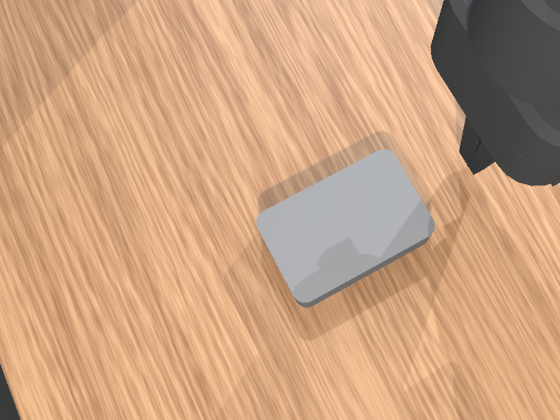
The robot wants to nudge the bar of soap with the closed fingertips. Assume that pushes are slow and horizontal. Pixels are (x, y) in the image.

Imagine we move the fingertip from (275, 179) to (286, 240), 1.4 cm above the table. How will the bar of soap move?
It slides, and turns counterclockwise by about 25° (seen from above).
